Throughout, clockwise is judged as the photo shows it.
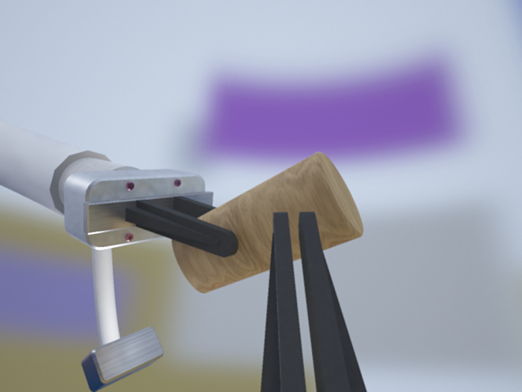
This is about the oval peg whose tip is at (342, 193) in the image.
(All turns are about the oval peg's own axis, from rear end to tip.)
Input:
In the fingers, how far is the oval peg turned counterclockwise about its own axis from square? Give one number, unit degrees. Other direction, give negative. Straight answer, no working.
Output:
13.2
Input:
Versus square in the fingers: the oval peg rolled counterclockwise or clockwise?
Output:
Counterclockwise
